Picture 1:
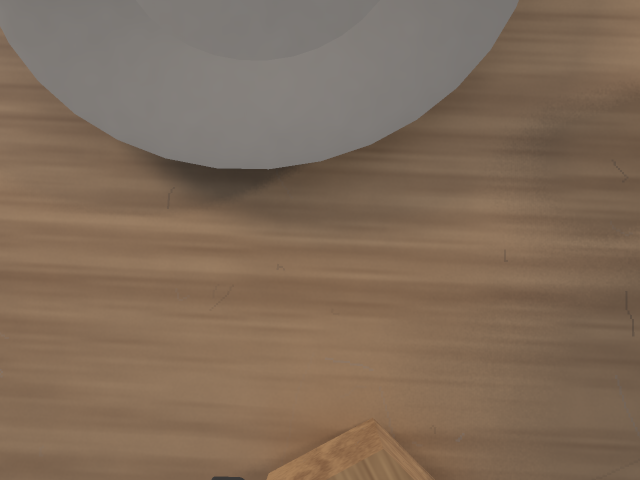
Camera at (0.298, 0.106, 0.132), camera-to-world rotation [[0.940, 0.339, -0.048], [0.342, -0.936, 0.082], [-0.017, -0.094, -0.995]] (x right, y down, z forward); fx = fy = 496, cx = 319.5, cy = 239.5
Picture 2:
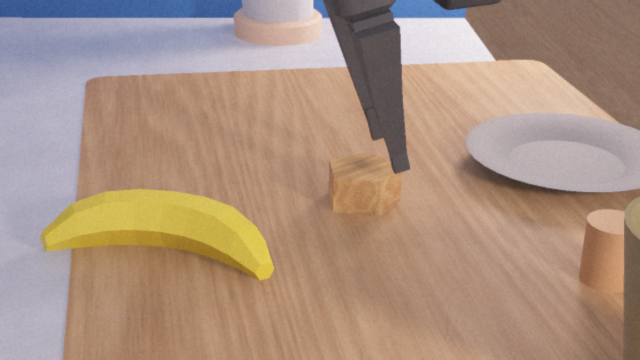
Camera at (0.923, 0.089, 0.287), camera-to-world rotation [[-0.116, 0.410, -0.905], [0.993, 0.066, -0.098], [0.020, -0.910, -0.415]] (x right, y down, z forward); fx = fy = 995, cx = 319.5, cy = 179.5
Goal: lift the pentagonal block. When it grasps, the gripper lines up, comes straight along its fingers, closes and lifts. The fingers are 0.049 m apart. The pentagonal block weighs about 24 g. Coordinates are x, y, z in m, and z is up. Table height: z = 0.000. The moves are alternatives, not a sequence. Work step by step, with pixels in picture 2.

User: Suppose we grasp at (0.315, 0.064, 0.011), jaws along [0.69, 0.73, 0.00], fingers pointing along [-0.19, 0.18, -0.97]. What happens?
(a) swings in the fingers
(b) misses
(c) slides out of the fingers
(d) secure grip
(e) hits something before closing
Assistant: Open fingertips: (355, 169) and (405, 193)
Their height above the table: 0.011 m
Way in: clear.
The fingers overlap it by 0.016 m from their tips.
Width at the pads: 0.039 m
Once gripped, the pads press on it about 20° from head-on.
Weight: about 24 g
Center of mass: (362, 184)
The pads can hold that.
Answer: d

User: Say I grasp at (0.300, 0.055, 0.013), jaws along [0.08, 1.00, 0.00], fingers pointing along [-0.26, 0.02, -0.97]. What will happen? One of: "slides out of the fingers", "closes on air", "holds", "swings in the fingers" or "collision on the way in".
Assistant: Open fingertips: (332, 164) and (403, 171)
Their height above the table: 0.013 m
Way in: clear.
The fingers overlap it by 0.014 m from their tips.
They meet a corner or a slope.
That's too steep for friction to hold.
Answer: slides out of the fingers

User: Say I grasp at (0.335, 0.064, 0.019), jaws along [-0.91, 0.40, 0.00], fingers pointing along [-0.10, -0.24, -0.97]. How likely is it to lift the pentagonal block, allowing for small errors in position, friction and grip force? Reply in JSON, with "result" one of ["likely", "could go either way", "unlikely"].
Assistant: Open fingertips: (360, 196) and (395, 169)
Their height above the table: 0.019 m
Way in: clear.
The fingers overlap it by 0.008 m from their tips.
Width at the pads: 0.036 m
Once gripped, the pads press on it about 20° from head-on.
Weight: about 24 g
Center of mass: (362, 184)
The pads can hold that.
Answer: {"result": "likely"}
